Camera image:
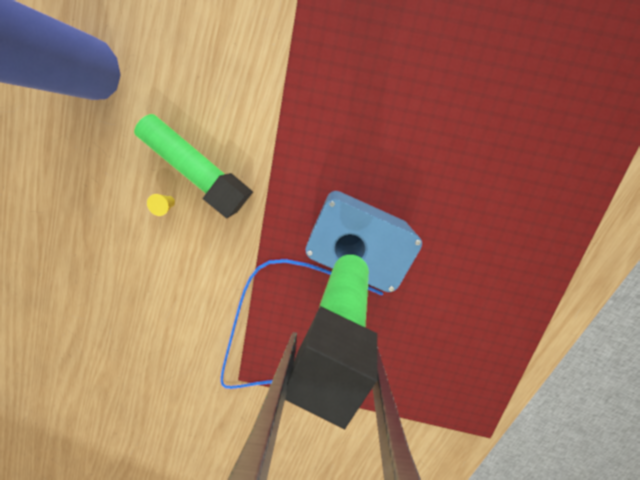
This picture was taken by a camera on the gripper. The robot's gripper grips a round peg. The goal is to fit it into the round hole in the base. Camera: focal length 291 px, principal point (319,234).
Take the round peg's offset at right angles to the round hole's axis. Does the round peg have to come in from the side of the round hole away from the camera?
Yes

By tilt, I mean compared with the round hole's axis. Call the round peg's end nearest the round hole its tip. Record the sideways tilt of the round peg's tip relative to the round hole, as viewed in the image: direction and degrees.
Right, 6°

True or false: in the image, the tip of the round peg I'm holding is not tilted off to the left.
True
